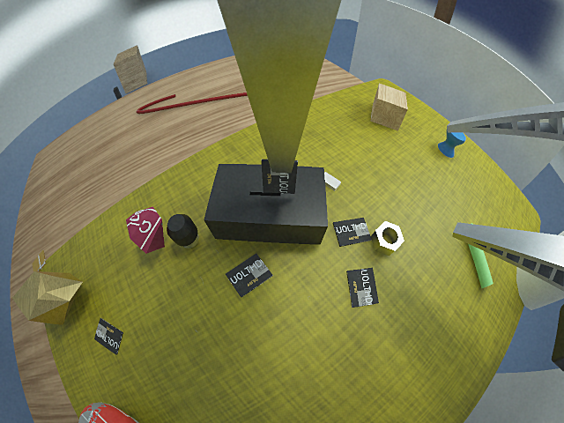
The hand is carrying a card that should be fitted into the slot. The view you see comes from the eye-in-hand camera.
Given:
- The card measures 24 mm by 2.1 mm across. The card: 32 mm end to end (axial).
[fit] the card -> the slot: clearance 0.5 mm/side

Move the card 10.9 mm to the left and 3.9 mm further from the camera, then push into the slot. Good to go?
No. Swing the card's tail end 6° nearer to the camera, pivoting on its lower end. Then make that move, and slide it straight in.
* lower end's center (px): (279, 192)
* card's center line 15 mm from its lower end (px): (279, 178)
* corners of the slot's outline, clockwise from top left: (249, 191), (280, 193), (280, 196), (249, 194)
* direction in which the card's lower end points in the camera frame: [-0.02, 0.59, 0.81]
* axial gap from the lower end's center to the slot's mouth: 7.0 mm
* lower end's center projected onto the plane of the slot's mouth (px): (279, 197)
